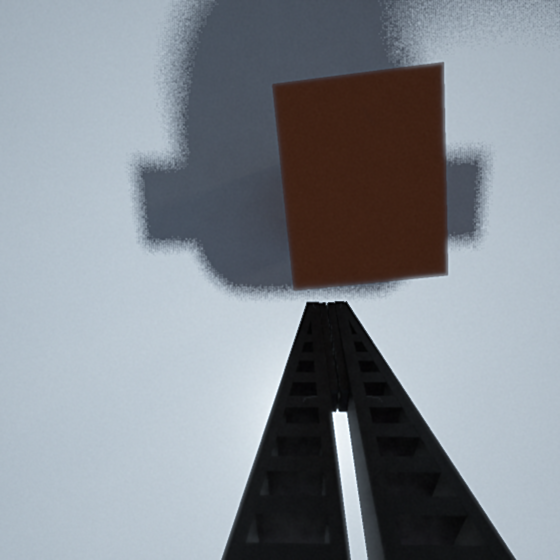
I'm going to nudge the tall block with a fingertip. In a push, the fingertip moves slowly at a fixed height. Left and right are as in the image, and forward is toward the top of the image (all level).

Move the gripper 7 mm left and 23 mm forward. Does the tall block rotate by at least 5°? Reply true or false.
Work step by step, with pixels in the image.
The push goes from (326, 311) to (302, 234).
In the image, it goes mostly up.
The center of mass is at (332, 194). Projected to the push's height, it's at (323, 197).
The push's line passes left of the center of mass.
Pushing up, left of the center of mass, turns it clockwise.
Answer: true
